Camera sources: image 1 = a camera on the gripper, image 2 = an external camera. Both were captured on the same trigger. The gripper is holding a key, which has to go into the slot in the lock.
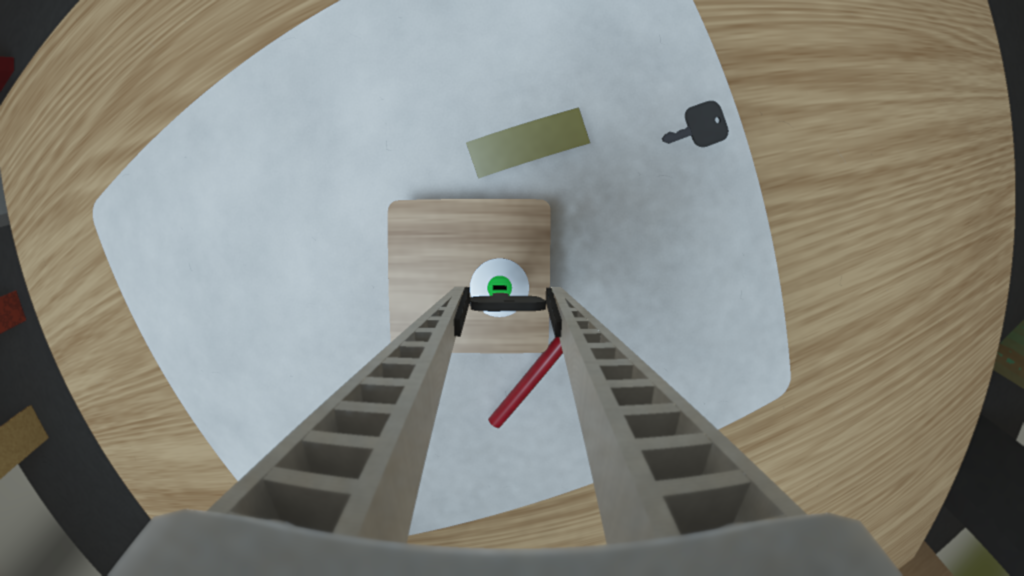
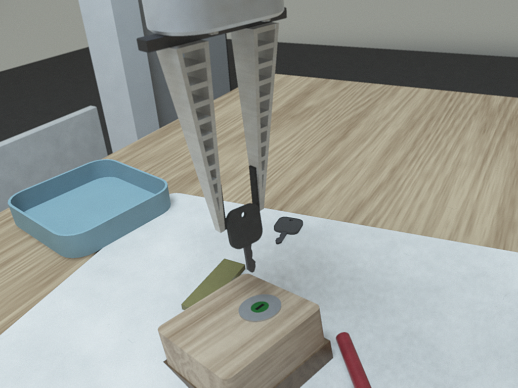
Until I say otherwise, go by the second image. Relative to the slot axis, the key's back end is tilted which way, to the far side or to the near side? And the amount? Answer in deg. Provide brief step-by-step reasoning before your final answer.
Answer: If it were straight, the key would be seen about 60° from end-on
It's seen about 64° from end-on
Its back end leans 64 - 60 = 4° to the far side, so its tip points to the near side
Answer: Far side, 4°

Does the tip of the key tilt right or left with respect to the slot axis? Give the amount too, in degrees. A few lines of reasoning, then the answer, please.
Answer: Tip at [252, 271]
30 mm back along its center line: [245, 229]
If it were straight, that would be at [243, 231]
The difference has a component of 1.9 px right
At about 1.58 px/mm, that's 1.9 / 1.58 = 1.2 mm
Its back end leans asin(1.2 / 30) = 2° that way, so its tip points left
Answer: Left, 2°
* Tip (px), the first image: [499, 294]
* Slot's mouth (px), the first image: [499, 287]
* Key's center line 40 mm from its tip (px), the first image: [508, 305]
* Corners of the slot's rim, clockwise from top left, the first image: [492, 285], [507, 285], [507, 290], [492, 290]
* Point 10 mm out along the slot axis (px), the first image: [499, 290]
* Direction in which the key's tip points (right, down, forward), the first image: [-0.11, -0.07, 0.99]
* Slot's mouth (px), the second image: [259, 306]
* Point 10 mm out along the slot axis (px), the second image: [257, 294]
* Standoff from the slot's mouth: 27.8 mm
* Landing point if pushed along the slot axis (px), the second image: [259, 306]
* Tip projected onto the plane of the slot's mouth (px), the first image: [499, 287]

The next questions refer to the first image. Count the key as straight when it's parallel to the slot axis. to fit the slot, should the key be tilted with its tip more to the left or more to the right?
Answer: right

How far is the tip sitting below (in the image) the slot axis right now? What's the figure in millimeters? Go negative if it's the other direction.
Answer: -0.1

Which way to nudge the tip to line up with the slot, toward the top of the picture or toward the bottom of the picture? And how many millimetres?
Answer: Down, 0.1 mm
